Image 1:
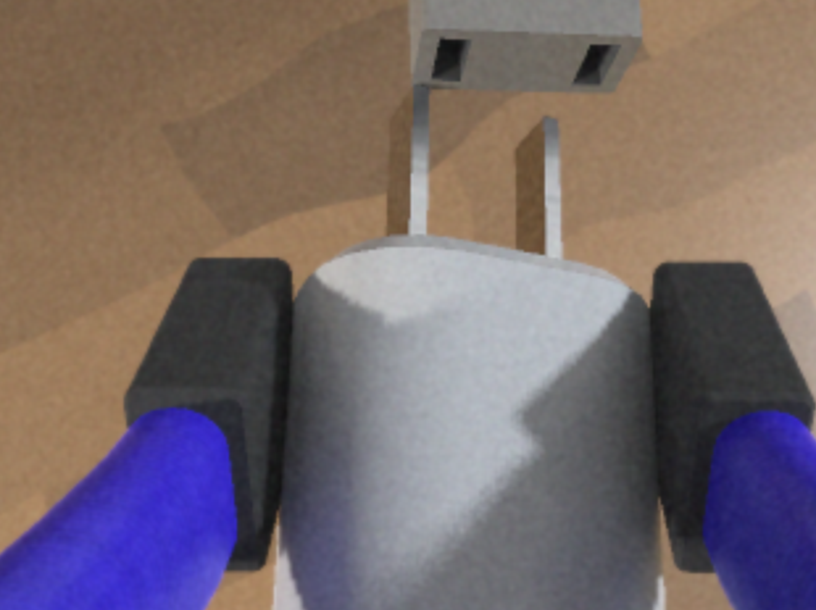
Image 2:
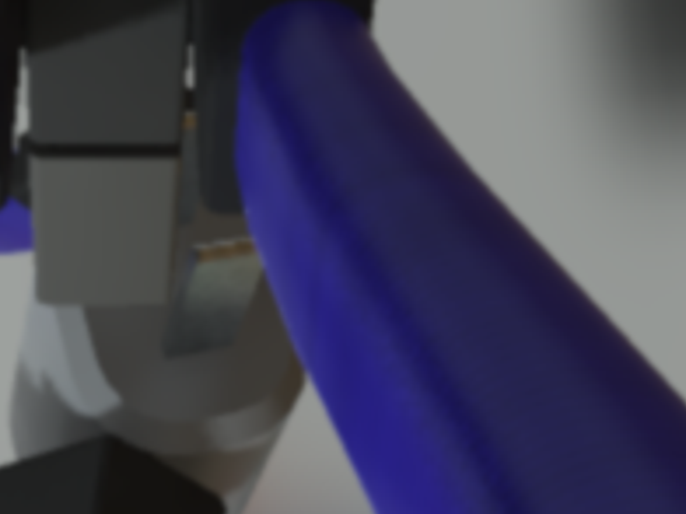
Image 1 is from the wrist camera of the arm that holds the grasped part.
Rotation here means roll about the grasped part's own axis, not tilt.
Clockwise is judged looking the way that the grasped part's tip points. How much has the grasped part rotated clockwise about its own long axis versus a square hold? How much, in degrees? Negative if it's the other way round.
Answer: 23
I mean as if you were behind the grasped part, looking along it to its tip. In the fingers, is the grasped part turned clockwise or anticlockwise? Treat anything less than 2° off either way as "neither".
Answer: clockwise
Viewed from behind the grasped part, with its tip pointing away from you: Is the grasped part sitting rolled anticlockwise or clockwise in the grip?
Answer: clockwise
